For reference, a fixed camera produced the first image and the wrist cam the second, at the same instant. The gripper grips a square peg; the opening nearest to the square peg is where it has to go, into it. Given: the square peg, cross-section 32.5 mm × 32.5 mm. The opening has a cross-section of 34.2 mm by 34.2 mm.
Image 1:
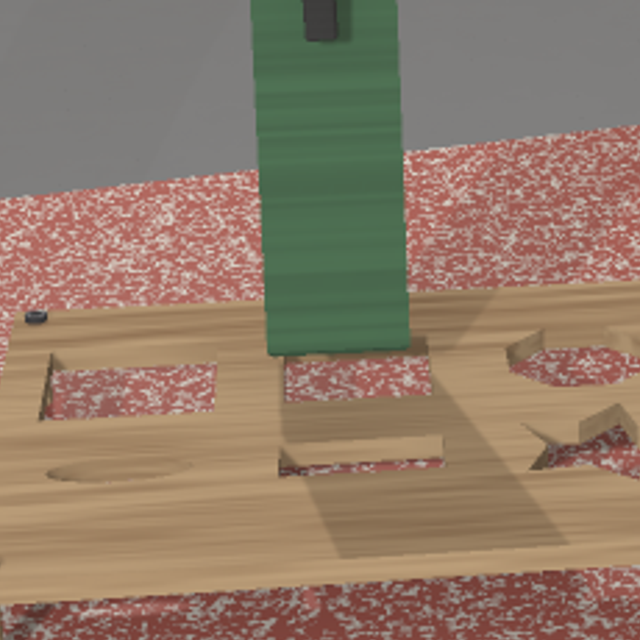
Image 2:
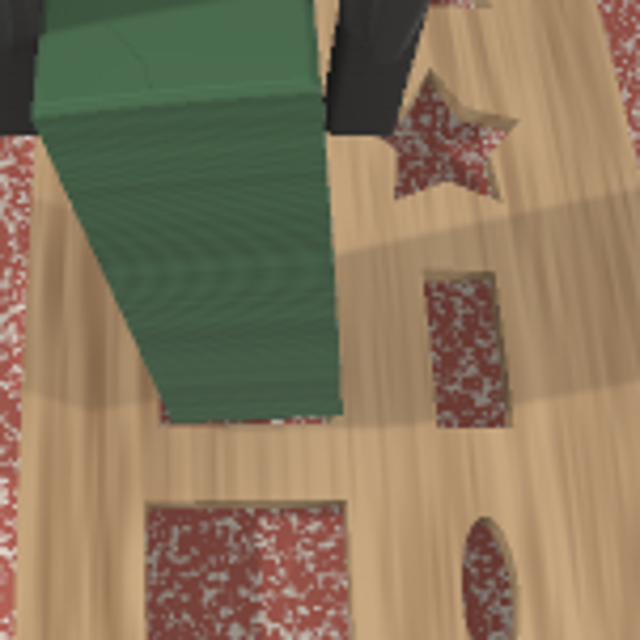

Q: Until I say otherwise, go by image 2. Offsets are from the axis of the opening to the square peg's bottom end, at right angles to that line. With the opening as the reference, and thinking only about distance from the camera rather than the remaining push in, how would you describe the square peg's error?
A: Closer to the camera than the target
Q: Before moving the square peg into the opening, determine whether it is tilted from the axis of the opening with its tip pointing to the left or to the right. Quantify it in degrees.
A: 8° right
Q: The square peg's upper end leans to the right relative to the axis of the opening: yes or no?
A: no
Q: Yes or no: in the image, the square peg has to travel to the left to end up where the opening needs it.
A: Yes
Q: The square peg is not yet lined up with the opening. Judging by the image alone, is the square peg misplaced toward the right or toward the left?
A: Toward the right
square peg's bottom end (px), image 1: (339, 336)
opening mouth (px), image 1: (357, 367)
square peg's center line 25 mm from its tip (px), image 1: (334, 232)
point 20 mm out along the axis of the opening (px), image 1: (353, 289)
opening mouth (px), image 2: (241, 346)
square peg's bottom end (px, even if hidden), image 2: (256, 344)
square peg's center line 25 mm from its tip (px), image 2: (243, 286)
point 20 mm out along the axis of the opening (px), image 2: (245, 302)
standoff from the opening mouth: 0.009 m
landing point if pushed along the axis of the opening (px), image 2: (253, 363)
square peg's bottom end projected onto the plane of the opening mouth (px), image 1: (340, 372)
